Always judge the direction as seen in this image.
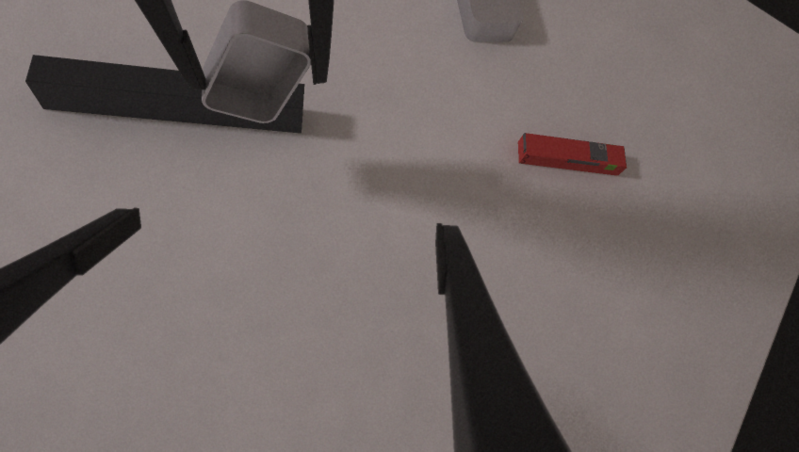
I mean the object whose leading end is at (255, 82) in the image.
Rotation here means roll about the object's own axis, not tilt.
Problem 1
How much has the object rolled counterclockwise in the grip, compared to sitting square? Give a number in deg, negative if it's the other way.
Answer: -29
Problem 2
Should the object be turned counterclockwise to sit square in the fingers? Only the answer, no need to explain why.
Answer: Yes
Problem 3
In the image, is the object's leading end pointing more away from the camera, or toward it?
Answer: Toward
